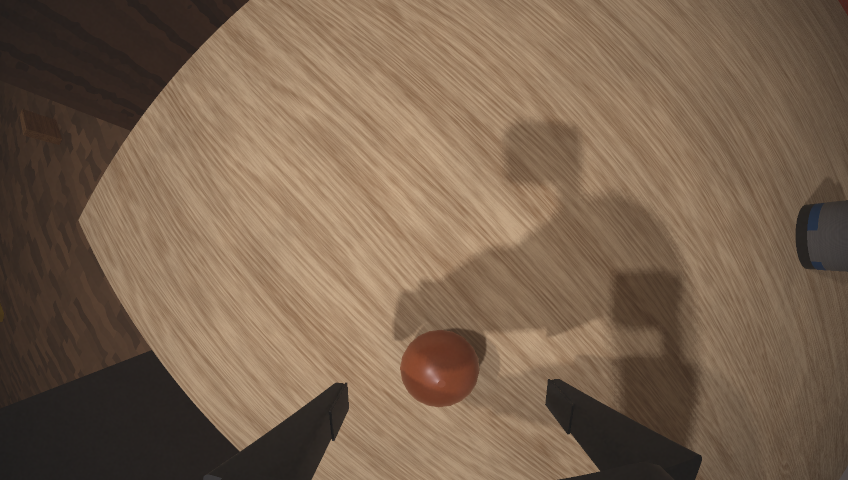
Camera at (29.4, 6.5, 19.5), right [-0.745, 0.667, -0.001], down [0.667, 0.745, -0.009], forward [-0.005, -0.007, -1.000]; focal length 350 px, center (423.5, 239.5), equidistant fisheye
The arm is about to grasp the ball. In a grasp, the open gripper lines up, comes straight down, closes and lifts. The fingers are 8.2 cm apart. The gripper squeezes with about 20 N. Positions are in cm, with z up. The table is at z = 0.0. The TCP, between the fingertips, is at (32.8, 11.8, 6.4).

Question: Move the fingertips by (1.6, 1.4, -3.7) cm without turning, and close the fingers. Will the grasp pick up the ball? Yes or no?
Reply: No
